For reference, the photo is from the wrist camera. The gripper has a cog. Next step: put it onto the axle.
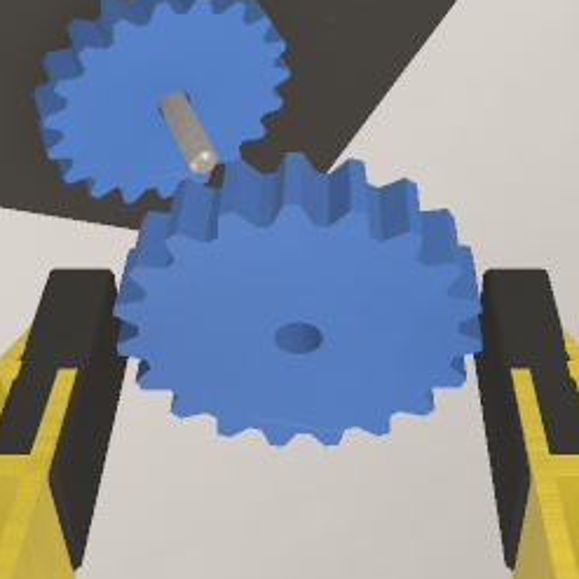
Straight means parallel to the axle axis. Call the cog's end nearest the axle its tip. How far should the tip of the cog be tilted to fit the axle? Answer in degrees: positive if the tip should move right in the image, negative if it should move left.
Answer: -25°
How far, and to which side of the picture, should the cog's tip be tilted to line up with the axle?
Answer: 25° to the left
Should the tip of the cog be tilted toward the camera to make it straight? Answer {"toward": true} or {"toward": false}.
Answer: {"toward": true}
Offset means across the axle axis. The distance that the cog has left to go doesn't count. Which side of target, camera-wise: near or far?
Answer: Near.
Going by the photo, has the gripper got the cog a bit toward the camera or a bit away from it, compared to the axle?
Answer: A bit toward the camera, 10 mm.
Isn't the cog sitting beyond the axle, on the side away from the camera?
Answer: No
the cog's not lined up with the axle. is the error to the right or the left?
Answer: to the right
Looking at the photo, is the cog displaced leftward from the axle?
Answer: No
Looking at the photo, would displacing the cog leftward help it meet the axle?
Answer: Yes
